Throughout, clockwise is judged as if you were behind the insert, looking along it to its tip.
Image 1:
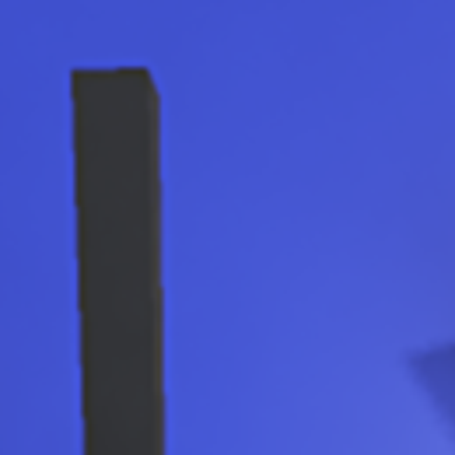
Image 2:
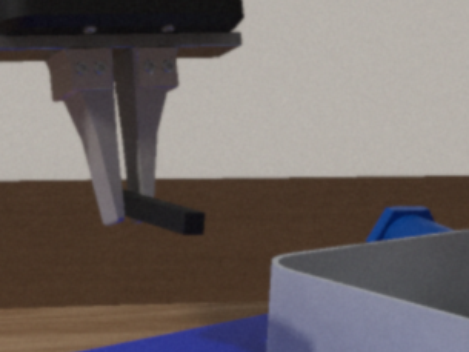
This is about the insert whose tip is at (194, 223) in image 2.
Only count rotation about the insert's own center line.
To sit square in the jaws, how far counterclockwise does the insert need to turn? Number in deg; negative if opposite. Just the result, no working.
-4.3
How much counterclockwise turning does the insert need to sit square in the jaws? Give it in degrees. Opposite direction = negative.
-4.3
